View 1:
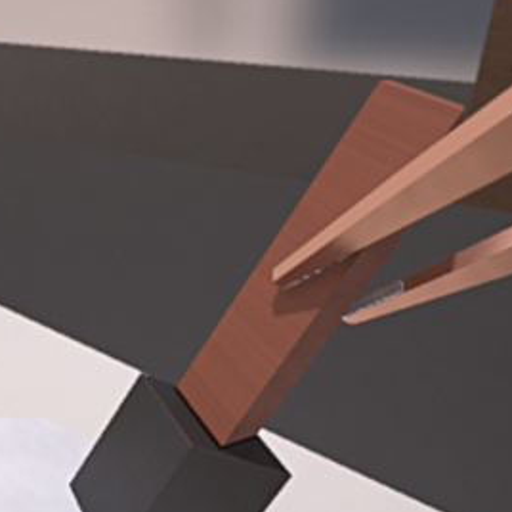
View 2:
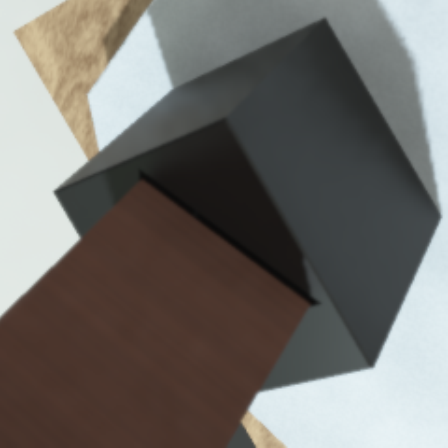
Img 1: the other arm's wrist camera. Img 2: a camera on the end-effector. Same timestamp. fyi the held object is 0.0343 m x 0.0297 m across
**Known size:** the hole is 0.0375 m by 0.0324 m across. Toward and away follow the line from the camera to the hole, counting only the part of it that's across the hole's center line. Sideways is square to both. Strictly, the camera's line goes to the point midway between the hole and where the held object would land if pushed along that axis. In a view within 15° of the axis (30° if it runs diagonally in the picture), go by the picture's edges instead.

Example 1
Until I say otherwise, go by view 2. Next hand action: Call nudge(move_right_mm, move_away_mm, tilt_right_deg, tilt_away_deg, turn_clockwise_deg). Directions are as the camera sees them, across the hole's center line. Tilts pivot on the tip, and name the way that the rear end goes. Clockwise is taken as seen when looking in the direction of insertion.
nudge(-0.1, 0.4, 0, 0, 0)
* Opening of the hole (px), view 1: (216, 423)
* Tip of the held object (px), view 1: (217, 423)
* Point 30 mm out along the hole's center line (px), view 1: (266, 352)
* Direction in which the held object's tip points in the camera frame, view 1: [-0.51, 0.79, 0.34]
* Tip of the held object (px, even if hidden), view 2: (202, 274)
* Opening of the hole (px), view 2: (200, 274)
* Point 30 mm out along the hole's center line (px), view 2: (119, 378)
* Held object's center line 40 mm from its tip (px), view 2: (86, 421)
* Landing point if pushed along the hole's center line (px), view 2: (202, 273)
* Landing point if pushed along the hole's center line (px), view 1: (217, 424)
